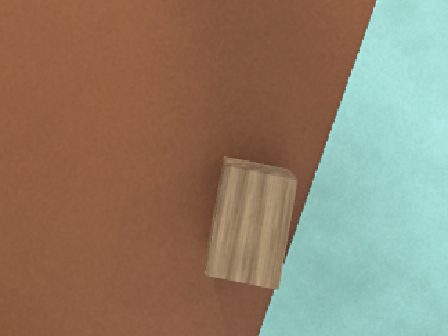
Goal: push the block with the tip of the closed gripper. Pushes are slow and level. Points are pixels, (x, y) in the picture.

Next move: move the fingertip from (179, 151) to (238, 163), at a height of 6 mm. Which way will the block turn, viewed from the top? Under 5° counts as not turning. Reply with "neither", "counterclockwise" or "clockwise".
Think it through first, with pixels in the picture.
In the picture, it goes mostly right.
The center of mass is at (249, 218). Projected to the push's height, it's at (248, 213).
The push's line passes above the center of mass.
Pushing right, above the center of mass, turns it clockwise.
Answer: clockwise
